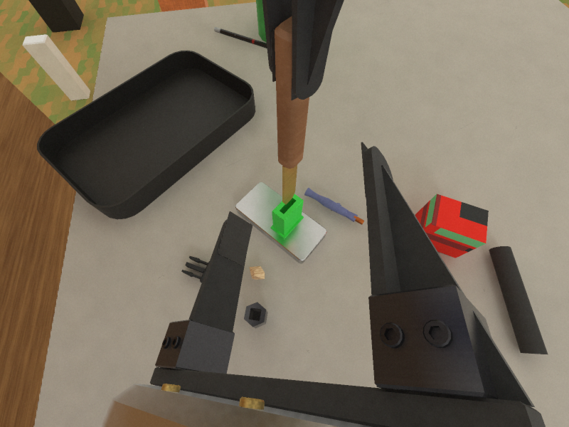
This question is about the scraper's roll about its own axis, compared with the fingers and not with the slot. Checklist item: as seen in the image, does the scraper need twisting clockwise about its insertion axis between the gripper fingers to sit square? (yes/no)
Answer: Yes
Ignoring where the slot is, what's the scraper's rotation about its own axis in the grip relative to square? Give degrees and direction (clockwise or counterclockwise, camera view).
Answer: 15° counterclockwise
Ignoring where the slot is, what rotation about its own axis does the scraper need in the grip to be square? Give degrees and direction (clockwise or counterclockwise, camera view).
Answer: 15° clockwise
